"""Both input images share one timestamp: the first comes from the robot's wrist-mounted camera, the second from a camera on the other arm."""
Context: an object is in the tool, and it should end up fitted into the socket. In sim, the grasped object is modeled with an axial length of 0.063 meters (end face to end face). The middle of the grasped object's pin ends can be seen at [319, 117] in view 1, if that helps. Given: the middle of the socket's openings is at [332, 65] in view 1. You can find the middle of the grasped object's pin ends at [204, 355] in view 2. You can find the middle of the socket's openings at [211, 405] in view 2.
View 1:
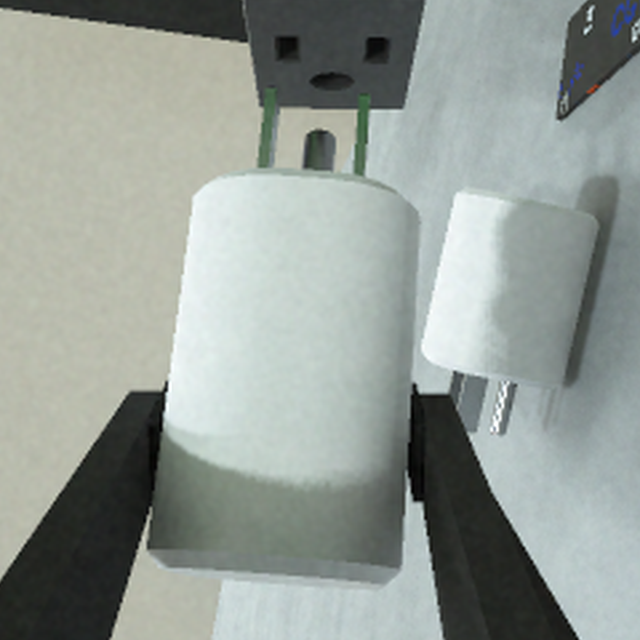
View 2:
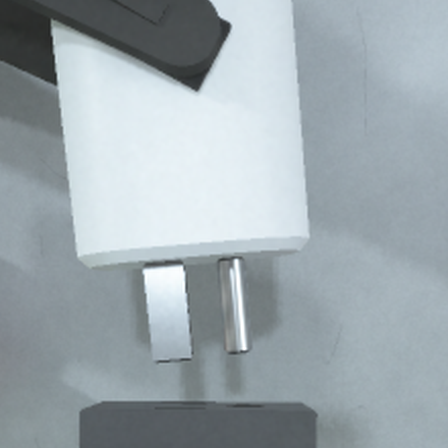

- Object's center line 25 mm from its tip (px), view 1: [304, 282]
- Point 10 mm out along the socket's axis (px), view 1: [331, 129]
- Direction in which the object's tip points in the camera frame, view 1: [0.07, -0.94, 0.34]
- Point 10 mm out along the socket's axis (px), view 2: [212, 347]
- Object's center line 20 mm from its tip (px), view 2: [193, 237]
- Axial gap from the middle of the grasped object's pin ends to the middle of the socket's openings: 8.6 mm
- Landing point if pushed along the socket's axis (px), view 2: [204, 406]
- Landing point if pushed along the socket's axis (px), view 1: [320, 61]
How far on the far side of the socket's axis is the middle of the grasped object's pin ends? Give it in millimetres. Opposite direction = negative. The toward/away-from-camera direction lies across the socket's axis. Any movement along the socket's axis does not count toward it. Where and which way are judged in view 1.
-1.3
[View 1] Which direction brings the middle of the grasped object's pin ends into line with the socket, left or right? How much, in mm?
1.7 mm right
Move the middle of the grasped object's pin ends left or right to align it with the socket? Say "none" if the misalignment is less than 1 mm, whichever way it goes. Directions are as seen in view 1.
Right
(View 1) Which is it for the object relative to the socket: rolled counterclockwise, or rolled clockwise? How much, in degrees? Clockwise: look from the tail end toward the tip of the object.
1° counterclockwise
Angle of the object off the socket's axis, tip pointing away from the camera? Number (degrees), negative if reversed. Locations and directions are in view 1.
+6
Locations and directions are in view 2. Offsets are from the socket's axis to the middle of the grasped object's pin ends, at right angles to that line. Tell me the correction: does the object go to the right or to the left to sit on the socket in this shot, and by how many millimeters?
To the right, 1.3 millimeters
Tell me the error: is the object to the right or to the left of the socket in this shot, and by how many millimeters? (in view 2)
To the left, 1.3 millimeters
